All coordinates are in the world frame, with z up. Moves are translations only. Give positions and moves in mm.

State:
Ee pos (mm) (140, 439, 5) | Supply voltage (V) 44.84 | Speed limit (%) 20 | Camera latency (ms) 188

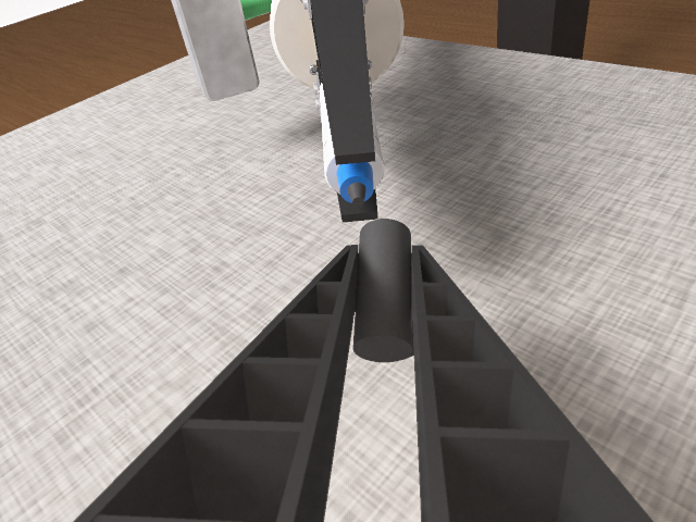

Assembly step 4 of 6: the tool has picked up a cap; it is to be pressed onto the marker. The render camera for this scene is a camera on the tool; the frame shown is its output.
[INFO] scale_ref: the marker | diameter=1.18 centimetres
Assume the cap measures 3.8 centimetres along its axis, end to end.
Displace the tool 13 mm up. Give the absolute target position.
(140, 439, 18)
